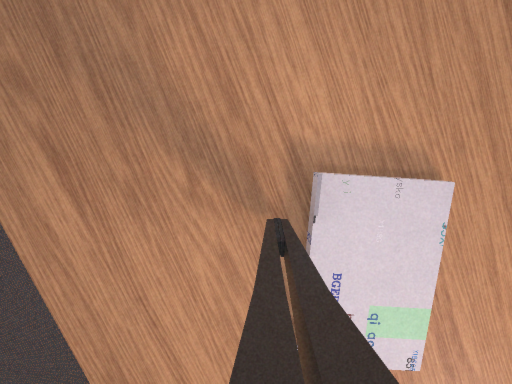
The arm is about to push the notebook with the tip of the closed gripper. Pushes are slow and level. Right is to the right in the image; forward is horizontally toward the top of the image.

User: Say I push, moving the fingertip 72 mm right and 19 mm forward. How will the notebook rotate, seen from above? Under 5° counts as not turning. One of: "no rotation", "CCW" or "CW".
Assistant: CW
